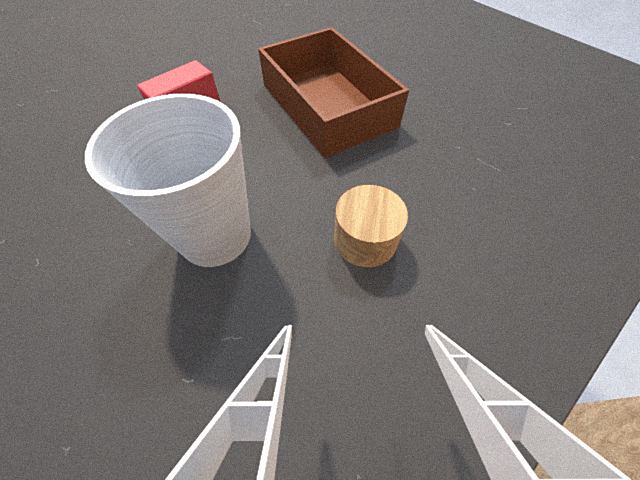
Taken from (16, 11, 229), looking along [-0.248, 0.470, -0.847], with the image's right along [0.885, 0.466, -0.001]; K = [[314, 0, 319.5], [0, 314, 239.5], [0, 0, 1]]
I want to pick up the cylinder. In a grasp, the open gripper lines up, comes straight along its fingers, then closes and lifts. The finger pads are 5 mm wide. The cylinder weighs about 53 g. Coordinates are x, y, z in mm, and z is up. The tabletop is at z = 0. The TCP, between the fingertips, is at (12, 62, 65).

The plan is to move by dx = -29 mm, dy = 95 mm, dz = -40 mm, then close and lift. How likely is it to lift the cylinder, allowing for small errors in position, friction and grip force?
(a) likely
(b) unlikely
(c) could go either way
a

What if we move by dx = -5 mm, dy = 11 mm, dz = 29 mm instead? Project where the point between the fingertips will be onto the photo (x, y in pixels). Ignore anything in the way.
(364, 285)

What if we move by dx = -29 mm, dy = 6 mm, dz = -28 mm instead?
(315, 312)

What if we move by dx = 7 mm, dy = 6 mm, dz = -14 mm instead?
(371, 333)

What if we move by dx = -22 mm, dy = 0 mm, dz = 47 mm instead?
(321, 272)

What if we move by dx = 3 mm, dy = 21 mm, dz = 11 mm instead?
(382, 290)

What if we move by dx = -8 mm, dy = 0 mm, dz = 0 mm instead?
(345, 323)

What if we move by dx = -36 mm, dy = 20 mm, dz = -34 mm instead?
(316, 292)
